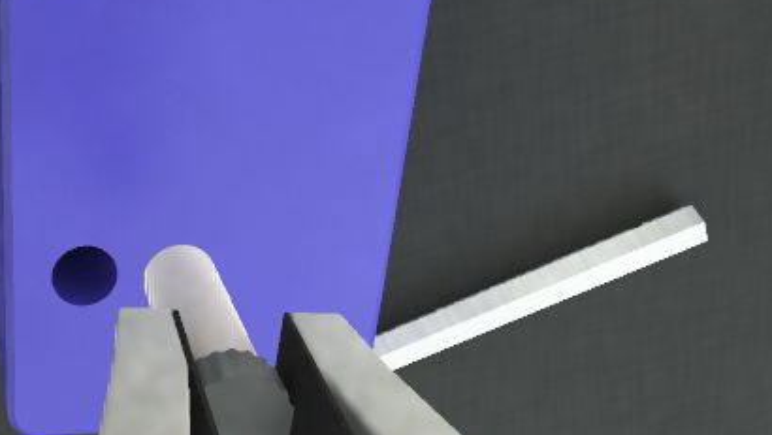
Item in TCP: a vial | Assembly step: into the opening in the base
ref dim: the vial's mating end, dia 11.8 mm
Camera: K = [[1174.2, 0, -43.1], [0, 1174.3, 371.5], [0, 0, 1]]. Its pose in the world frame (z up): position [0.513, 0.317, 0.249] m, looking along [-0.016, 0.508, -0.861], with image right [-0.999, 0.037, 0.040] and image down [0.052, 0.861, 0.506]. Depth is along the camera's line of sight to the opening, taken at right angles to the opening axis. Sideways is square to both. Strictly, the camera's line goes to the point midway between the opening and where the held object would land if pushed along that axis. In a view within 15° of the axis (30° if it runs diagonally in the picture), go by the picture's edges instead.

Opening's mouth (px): (84, 276)
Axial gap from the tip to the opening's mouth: 25.5 mm
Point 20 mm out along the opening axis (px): (99, 326)
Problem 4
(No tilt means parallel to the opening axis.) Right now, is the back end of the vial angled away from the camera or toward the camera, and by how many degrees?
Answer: Toward the camera, 3 degrees
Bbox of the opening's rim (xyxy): [51, 246, 117, 305]
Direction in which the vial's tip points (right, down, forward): [0.01, -0.47, 0.88]
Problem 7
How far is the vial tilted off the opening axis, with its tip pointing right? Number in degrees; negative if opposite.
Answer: 2
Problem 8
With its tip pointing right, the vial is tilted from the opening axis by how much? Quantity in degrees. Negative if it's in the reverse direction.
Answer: 2
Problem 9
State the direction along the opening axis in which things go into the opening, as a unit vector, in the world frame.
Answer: [0.00, 0.00, -1.00]
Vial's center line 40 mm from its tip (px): (225, 394)
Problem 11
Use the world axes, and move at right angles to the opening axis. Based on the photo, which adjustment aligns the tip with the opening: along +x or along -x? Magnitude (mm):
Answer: +x, 11.9 mm
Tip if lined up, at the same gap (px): (104, 341)
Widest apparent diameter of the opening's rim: 67 px
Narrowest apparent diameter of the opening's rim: 59 px
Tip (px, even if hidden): (178, 275)
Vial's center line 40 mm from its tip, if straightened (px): (238, 404)
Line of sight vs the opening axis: 27 deg
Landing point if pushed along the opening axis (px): (150, 215)
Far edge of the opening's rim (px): (95, 303)
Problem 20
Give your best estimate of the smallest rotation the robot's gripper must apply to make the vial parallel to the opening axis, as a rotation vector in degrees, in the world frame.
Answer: [-2, -3, 0]
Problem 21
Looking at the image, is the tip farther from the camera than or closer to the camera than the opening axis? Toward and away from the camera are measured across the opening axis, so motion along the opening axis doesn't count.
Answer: Closer
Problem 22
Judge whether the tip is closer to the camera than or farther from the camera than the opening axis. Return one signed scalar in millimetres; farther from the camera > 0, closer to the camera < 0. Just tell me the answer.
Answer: -6.8
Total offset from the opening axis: 16.7 mm
